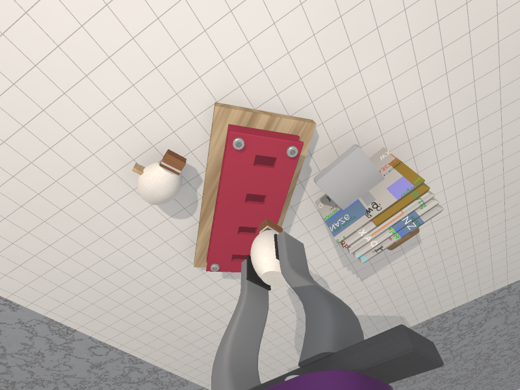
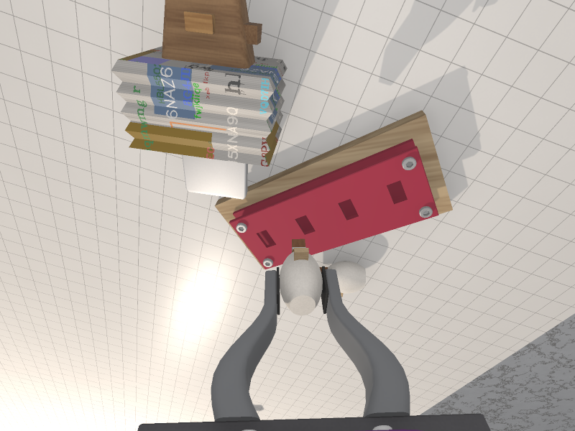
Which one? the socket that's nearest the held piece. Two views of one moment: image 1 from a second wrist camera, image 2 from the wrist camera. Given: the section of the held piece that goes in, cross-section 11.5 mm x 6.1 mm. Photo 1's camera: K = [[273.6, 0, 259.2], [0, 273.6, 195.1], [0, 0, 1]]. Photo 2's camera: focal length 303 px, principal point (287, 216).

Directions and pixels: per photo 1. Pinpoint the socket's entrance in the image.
(255, 199)
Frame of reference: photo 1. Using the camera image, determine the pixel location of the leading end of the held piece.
(270, 226)
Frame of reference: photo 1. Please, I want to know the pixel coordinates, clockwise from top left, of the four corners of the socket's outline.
(246, 193), (266, 195), (263, 204), (244, 202)
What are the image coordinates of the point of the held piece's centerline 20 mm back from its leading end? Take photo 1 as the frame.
(273, 255)
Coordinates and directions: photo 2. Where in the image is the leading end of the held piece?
(298, 247)
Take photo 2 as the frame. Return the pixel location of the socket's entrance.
(305, 225)
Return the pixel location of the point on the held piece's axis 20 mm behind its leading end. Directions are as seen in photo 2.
(300, 280)
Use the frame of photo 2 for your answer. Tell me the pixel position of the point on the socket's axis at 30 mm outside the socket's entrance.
(301, 263)
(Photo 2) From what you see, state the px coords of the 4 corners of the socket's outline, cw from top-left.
(294, 219), (305, 215), (315, 231), (304, 234)
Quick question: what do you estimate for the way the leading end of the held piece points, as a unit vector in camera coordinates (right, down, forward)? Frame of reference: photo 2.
[-0.03, -0.62, 0.78]
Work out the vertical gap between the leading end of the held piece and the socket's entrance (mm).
24.0
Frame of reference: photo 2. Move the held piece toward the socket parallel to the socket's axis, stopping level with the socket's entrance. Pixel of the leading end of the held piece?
(301, 218)
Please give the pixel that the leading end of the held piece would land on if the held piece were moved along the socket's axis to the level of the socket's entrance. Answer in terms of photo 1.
(263, 200)
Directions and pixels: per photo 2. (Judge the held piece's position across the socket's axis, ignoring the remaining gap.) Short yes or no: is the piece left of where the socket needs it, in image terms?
Yes
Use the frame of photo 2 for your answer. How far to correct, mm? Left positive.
-2.4 mm
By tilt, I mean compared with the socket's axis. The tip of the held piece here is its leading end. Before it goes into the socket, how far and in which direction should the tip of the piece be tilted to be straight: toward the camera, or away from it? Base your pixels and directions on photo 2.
2° away from the camera
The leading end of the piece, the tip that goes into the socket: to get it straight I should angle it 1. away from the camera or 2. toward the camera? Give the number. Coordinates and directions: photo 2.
1
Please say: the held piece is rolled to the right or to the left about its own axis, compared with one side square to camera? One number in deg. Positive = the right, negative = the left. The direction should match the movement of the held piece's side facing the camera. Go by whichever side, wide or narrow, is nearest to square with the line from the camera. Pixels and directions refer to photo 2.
4
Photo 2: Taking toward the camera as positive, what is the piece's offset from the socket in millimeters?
4.7 mm
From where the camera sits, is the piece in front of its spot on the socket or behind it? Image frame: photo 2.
in front
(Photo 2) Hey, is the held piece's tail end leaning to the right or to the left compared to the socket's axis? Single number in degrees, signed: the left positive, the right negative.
-8
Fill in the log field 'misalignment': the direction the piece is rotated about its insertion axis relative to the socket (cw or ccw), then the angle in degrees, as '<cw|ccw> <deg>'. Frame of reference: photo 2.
cw 29
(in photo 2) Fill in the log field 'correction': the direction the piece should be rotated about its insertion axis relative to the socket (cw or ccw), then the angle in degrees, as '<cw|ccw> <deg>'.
ccw 29
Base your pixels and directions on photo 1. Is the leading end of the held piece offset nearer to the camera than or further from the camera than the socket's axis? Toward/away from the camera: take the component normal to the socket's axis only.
further
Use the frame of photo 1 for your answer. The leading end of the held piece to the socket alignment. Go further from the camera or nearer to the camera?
nearer
